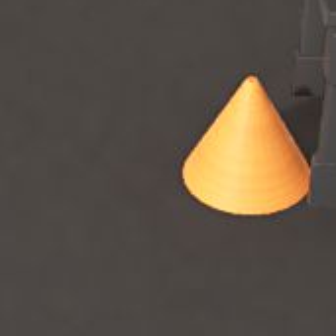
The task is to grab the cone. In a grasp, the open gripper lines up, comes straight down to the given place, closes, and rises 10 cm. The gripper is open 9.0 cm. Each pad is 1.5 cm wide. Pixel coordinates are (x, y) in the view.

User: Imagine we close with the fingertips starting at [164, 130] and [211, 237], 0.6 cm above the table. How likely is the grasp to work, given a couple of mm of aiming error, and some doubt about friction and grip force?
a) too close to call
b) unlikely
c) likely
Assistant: b
